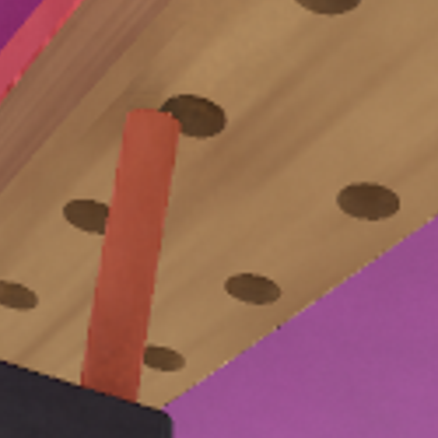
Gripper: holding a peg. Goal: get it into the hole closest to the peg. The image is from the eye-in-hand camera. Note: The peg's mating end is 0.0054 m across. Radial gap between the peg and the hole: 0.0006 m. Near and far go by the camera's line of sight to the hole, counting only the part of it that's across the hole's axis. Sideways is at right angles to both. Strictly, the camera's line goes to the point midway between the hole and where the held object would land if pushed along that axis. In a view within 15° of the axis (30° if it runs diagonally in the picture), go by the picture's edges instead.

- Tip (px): (154, 118)
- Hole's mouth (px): (193, 116)
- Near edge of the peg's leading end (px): (156, 108)
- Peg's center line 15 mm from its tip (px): (128, 267)
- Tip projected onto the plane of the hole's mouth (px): (156, 110)

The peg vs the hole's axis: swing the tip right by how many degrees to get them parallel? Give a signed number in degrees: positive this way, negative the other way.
2

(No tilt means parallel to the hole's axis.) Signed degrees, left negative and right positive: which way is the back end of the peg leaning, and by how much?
+2°

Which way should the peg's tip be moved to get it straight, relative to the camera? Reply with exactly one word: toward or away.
away

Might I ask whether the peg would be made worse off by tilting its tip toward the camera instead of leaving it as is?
Yes
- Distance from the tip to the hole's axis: 4 mm
